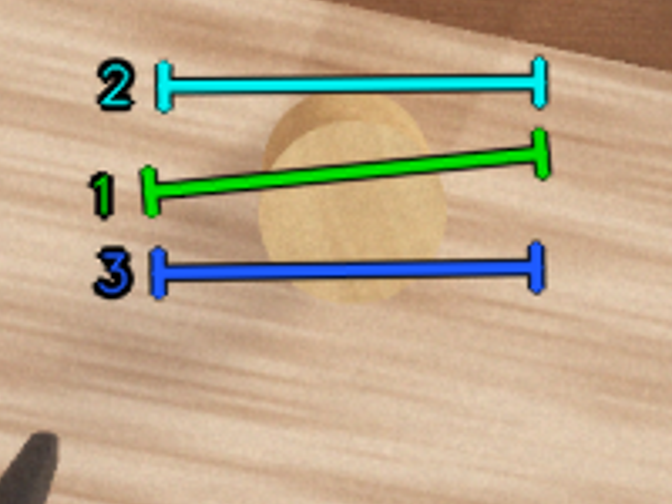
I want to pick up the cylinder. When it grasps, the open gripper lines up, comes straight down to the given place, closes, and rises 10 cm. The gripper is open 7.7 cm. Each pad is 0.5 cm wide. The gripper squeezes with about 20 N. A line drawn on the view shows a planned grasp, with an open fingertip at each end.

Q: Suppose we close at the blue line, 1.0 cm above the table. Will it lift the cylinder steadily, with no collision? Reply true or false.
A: false
